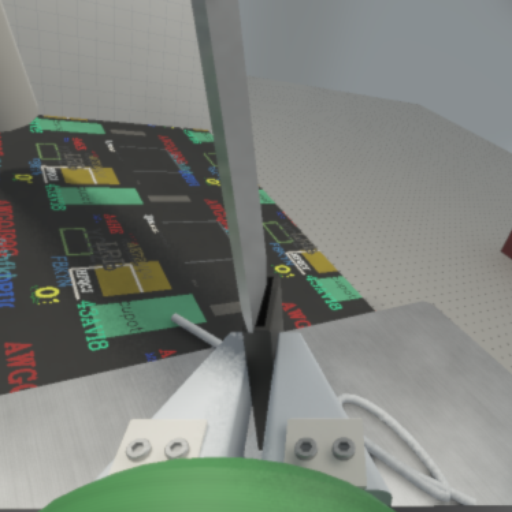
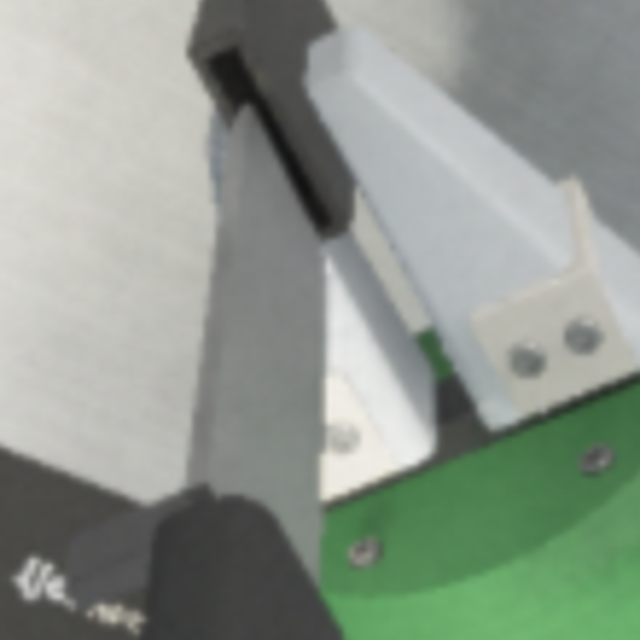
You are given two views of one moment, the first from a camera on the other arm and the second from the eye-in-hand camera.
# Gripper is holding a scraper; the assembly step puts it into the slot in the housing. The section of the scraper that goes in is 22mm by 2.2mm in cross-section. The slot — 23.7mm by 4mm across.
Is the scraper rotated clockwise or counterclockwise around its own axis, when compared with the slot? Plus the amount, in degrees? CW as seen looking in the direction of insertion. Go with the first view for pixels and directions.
clockwise, 4°
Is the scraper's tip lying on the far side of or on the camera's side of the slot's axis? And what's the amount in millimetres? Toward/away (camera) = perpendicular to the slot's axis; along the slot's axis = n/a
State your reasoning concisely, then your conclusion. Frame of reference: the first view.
The first view: leading end at [258, 306], slot at [262, 299]
The second view: leading end at [283, 180], slot at [271, 144]
Let g be the gap along the axis, d the offset away from the first view's camera, and s the offset to the right in the first view
s ≈ -1.4 mm
In the first view it looks -1.7 mm out along the axis: 0.81 g + 0.59 d = -1.7
In the second view it looks 3.7 mm out along the axis: 0.39 g - 0.62 d - 0.68 s = 3.7
Solving: g = 0.8 mm, d = -3.9 mm
Answer: camera's side, 3.9 mm
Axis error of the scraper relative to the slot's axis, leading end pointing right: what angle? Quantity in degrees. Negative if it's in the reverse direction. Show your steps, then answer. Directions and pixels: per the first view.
Leading end at [258, 306]
50 mm back along its center line: [233, 119]
If it were straight, that would be at [237, 115]
The difference has a component of 5.0 px left
At about 4.99 px/mm, that's 5.0 / 4.99 = 1.0 mm
Its rear end leans asin(1.0 / 50) = 1° that way, so its leading end points right
Answer: +1
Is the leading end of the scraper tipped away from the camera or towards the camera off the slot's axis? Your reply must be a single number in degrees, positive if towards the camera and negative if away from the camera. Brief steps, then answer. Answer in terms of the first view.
Leading end at [258, 306]
50 mm back along its center line: [233, 119]
If it were straight, that would be at [237, 115]
The difference has a component of 3.9 px towards the camera
At about 1.3 px/mm, that's 3.9 / 1.3 = 3.0 mm
Its rear end leans asin(3.0 / 50) = 3° that way, so its leading end points away from the camera
Answer: -3
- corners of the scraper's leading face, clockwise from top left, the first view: [262, 283], [266, 284], [252, 332], [248, 332]
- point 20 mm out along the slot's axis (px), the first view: [256, 236]
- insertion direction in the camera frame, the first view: [-0.02, 0.82, 0.57]
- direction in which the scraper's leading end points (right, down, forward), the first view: [-0.01, 0.78, 0.62]
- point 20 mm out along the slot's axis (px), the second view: [259, 219]
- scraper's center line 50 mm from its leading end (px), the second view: [264, 423]
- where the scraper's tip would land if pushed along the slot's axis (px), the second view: [283, 177]
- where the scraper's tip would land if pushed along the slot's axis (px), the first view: [258, 308]
